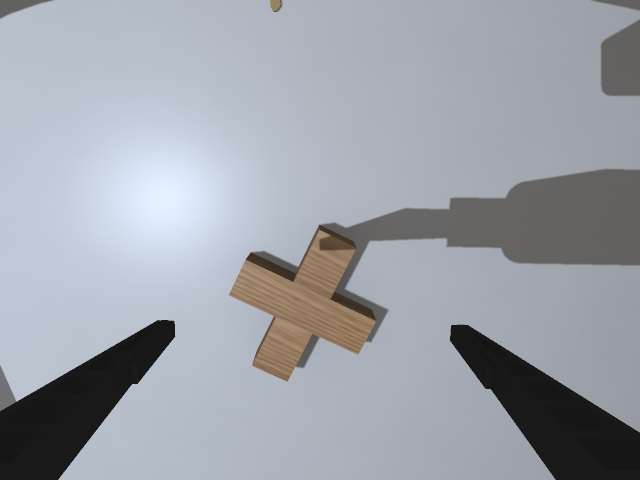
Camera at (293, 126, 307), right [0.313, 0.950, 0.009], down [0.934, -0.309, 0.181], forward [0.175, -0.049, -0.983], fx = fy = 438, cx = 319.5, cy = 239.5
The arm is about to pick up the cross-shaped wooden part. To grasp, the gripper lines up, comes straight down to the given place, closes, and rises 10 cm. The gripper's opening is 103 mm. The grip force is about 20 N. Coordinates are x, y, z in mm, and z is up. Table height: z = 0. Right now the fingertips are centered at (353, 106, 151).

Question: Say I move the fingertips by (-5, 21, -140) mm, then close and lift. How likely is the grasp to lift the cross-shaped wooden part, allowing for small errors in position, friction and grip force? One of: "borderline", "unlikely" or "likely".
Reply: unlikely
